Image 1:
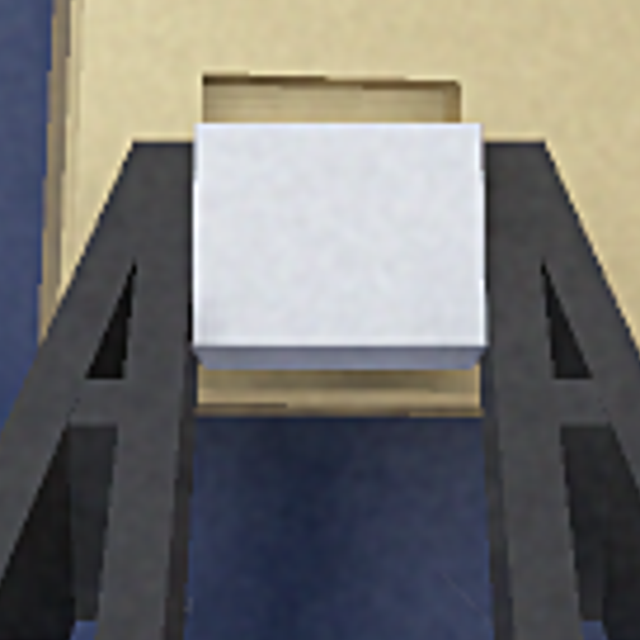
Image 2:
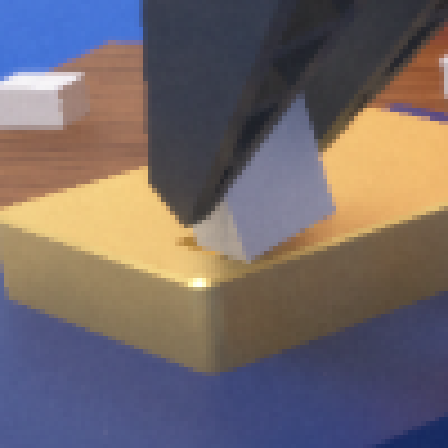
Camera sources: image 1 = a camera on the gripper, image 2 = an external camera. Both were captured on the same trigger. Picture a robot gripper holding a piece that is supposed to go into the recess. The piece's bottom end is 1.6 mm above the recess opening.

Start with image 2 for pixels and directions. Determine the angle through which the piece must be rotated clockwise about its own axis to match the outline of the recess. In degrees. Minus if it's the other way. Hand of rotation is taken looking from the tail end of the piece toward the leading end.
0
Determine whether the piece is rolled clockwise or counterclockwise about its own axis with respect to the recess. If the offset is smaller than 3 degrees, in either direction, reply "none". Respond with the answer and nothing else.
none
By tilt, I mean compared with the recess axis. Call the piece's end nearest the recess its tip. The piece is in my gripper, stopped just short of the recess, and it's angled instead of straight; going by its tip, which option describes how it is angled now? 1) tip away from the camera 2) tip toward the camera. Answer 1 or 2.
1
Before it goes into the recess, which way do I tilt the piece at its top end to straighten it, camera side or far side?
Far side
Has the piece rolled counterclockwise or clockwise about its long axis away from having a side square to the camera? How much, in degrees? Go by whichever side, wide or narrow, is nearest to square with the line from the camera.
counterclockwise, 31 degrees
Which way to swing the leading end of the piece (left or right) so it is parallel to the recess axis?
left
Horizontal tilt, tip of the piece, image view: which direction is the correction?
Left
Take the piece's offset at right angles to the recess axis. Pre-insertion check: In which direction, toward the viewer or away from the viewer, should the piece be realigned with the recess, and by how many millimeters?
Away from the viewer, 4 mm
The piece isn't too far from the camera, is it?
No, it isn't.
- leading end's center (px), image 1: [338, 268]
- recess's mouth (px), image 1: [332, 178]
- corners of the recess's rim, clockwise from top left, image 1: [202, 73], [459, 81], [463, 285], [198, 280]
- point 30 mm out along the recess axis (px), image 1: [442, 105]
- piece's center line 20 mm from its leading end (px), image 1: [338, 232]
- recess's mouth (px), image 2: [246, 234]
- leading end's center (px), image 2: [267, 229]
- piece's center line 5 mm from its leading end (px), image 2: [257, 196]
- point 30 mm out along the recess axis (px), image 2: [216, 16]
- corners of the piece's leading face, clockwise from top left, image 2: [198, 247], [287, 198], [336, 212], [247, 262]
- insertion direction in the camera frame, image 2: [0.06, 0.93, 0.37]
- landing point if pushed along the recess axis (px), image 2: [269, 240]
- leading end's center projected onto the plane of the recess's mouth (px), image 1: [333, 270]
